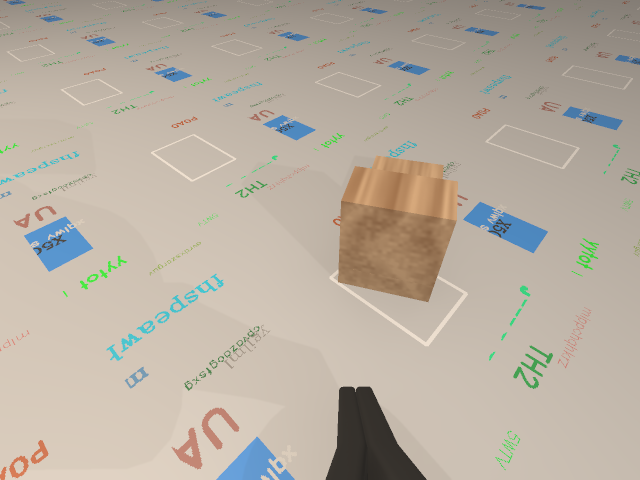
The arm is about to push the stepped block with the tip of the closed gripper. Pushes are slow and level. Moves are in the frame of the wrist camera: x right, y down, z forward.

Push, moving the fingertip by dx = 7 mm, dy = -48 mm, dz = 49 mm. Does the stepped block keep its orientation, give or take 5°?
No
